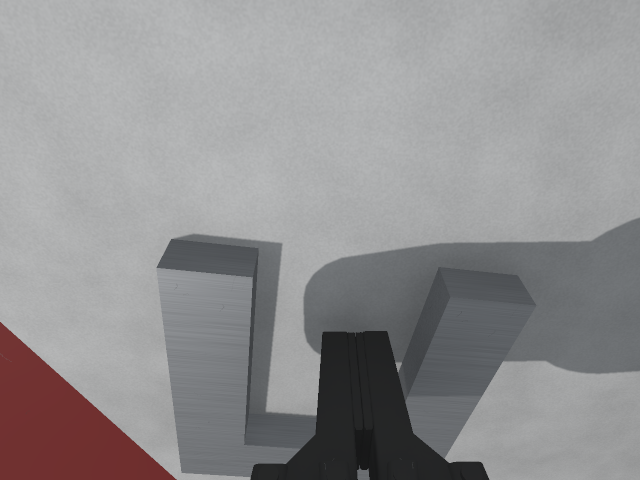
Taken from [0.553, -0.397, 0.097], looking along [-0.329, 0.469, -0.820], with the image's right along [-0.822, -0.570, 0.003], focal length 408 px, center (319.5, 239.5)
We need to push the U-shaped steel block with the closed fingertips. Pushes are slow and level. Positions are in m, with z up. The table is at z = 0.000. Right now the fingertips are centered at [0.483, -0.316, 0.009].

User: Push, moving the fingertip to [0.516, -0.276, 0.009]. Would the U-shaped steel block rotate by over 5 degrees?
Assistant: Yes.

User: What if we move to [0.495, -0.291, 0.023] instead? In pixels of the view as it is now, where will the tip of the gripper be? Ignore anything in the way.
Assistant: [278, 416]

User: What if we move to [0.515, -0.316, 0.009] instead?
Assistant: [269, 314]

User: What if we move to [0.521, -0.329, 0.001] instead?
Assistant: [278, 259]
